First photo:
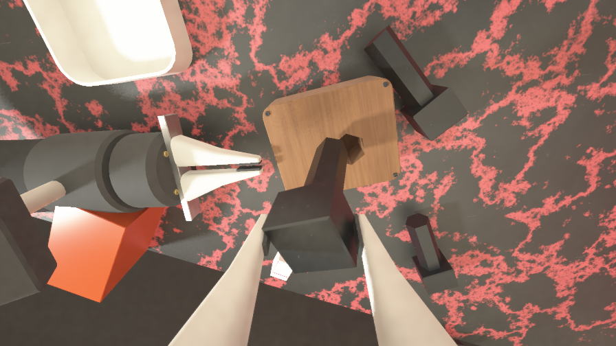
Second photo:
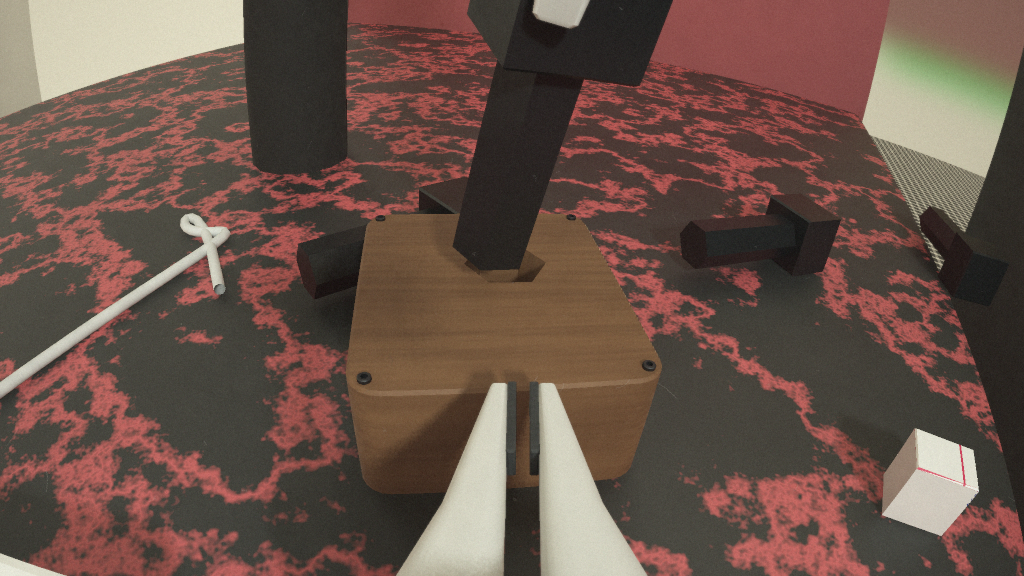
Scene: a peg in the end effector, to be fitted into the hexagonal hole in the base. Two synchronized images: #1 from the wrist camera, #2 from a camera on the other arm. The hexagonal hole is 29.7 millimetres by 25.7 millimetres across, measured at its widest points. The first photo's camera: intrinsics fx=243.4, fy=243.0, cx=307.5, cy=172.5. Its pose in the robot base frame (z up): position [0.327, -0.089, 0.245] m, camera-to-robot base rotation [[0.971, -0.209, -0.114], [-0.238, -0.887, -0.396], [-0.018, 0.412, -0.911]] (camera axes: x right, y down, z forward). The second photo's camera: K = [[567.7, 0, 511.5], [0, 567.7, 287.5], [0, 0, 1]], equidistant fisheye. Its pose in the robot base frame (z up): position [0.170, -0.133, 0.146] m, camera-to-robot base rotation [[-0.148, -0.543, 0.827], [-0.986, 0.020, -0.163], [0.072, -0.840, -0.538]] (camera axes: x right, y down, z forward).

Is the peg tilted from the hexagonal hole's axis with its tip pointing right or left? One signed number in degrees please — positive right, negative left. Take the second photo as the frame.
-10
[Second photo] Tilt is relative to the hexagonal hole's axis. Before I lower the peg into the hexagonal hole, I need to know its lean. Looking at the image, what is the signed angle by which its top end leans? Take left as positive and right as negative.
-10°
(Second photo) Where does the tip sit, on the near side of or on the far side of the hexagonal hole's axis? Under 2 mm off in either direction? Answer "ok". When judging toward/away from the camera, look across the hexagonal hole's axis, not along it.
near side
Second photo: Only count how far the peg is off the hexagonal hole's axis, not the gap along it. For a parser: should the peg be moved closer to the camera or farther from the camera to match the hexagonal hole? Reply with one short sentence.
It should be moved farther from the camera.
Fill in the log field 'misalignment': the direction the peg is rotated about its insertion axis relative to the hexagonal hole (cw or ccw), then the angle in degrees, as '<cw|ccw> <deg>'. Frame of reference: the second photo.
ccw 10
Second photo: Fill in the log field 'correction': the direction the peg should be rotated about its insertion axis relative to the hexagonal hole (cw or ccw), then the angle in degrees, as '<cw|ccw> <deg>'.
cw 10
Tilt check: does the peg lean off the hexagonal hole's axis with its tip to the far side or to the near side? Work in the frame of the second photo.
far side
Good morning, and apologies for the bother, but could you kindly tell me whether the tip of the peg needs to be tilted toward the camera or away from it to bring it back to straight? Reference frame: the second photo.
Toward
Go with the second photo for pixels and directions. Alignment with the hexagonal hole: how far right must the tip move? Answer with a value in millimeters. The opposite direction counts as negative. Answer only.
5.4
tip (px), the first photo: [332, 150]
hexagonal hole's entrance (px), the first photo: [348, 149]
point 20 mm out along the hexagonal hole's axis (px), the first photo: [352, 157]
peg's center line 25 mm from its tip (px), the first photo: [328, 167]
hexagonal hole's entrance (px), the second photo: [505, 263]
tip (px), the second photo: [490, 246]
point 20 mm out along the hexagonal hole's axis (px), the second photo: [509, 212]
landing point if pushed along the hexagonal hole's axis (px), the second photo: [488, 285]
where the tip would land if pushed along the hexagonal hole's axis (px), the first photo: [331, 145]
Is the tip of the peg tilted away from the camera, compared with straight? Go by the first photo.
No
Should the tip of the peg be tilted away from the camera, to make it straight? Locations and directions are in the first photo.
Yes
